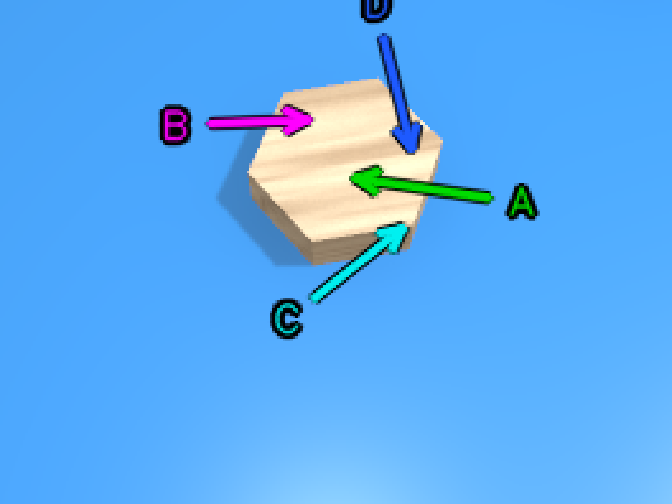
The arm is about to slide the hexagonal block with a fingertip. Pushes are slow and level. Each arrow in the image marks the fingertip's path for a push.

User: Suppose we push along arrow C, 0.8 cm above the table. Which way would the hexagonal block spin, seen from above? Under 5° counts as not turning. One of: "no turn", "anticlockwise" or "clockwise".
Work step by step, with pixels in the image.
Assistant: The push goes from (314, 298) to (402, 228).
In the image, it goes mostly right.
The center of mass is at (345, 170).
The push's line passes below the center of mass.
Pushing right, below the center of mass, turns it counterclockwise.
Answer: anticlockwise
